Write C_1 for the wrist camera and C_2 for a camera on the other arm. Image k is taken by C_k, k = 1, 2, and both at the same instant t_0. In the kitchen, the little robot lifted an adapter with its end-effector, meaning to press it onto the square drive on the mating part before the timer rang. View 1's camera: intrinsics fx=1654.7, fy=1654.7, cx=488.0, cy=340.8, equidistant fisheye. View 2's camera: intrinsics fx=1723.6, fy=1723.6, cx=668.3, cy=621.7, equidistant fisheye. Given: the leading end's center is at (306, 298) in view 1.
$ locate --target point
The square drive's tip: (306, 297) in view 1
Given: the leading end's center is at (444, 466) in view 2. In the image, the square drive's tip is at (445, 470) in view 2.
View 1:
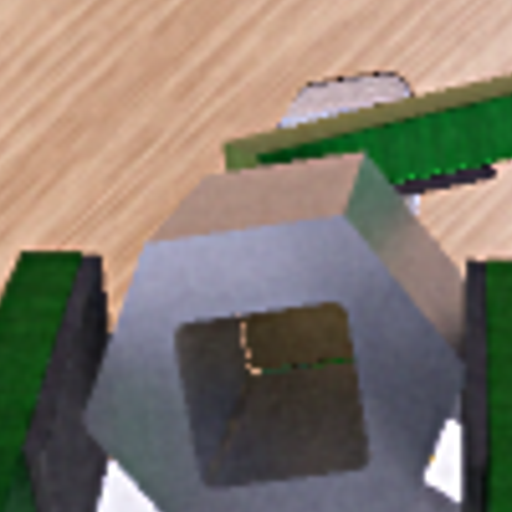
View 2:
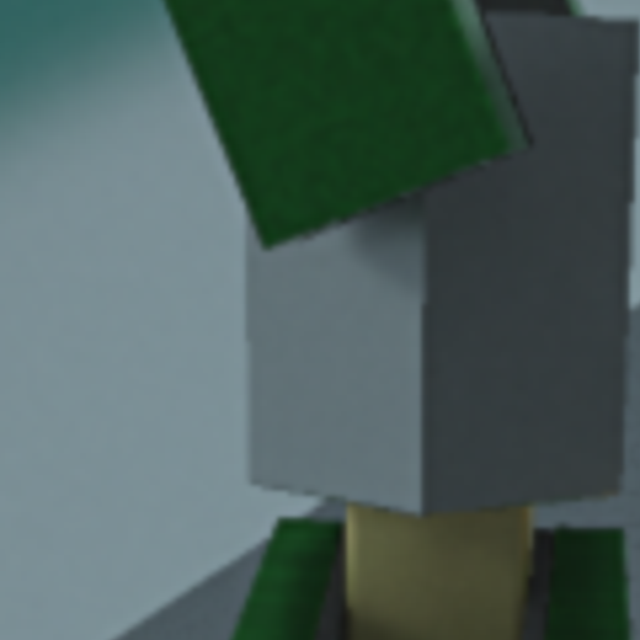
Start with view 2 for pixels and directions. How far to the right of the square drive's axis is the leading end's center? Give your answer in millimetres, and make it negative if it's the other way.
0
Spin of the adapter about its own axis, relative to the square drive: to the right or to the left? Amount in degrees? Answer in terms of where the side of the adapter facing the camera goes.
0°
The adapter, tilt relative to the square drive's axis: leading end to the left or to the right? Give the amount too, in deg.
0°
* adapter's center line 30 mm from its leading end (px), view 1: (274, 390)
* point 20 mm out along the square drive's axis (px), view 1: (288, 353)
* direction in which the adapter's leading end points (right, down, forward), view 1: [-0.02, -0.26, 0.97]
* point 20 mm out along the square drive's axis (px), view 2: (449, 191)
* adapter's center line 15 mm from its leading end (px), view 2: (447, 258)
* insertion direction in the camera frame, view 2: [-0.04, 0.95, 0.32]
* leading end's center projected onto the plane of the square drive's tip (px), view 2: (444, 470)
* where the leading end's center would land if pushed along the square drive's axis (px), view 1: (307, 297)
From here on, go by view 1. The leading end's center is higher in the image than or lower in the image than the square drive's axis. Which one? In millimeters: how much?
0 mm
